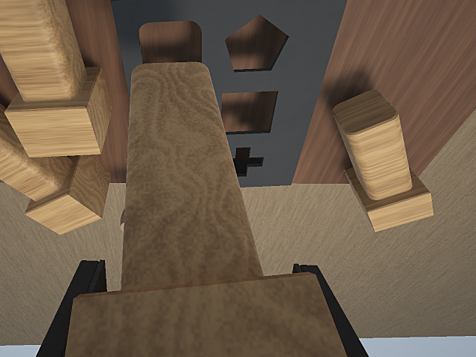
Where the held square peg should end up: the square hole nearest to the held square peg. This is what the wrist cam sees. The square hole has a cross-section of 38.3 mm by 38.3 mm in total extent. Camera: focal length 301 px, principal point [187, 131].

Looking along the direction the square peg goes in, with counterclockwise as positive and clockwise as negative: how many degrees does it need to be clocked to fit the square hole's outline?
3°

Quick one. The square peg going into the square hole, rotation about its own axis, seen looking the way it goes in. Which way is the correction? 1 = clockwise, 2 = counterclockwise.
2

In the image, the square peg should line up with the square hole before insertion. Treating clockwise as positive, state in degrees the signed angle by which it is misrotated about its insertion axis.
+3°

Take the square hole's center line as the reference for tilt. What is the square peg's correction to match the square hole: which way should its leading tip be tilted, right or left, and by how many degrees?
Right, 4 degrees

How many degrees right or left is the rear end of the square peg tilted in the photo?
4° right.

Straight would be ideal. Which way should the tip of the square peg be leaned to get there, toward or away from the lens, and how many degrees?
Away from the lens, 4°

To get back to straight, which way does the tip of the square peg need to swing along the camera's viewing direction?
Away from the camera

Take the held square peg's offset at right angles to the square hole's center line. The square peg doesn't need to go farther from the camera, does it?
Yes, it does.

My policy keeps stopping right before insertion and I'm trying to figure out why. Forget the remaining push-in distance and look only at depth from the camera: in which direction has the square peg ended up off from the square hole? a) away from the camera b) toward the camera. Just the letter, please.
b

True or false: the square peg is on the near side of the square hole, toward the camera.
True
